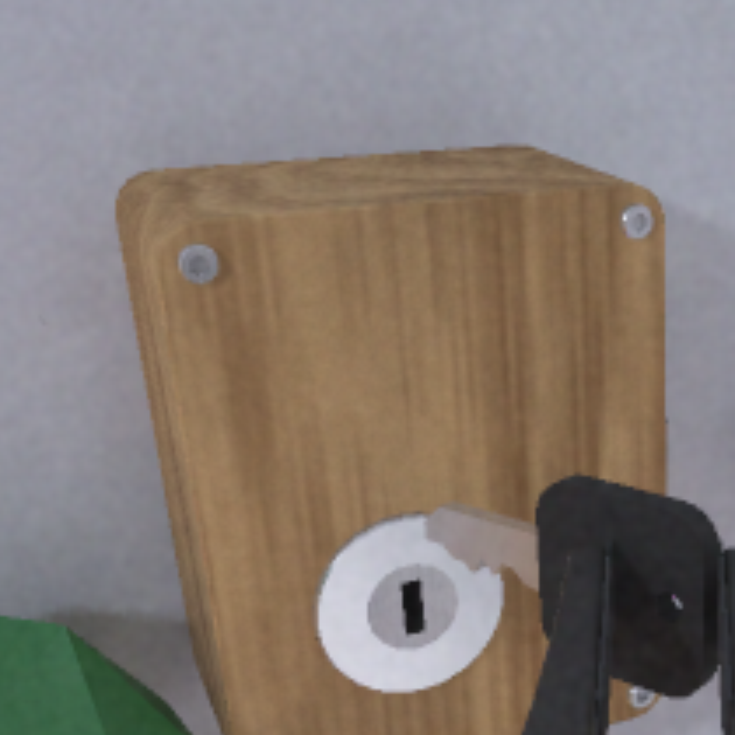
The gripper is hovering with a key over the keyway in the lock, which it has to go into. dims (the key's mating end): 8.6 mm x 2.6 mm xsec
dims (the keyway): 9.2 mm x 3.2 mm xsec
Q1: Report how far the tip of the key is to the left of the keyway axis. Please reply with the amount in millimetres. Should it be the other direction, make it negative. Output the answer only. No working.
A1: 1
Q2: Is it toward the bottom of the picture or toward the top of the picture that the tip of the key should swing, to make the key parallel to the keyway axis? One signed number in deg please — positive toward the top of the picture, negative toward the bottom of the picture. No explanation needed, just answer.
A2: 0
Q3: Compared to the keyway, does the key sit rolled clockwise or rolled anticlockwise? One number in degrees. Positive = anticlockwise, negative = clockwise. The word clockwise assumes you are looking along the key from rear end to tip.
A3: 0
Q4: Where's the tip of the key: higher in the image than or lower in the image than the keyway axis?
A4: higher
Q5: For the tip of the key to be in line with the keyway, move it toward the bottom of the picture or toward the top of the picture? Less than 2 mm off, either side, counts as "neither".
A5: down
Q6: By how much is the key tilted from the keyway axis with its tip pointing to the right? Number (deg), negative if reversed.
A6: -29
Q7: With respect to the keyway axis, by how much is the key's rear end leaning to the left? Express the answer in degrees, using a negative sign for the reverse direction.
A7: -29
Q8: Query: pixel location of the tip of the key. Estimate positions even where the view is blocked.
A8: [431, 527]
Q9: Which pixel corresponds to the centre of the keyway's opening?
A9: [413, 607]
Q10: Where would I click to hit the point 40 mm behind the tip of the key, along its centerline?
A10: [669, 599]
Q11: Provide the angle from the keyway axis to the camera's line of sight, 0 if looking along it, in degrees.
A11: 30°
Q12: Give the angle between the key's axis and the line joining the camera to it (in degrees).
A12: 49°
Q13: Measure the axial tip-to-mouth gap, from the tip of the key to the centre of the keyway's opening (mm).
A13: 17 mm
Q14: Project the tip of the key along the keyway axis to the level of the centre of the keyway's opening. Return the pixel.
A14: [396, 486]
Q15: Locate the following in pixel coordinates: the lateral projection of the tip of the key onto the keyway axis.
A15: [447, 654]
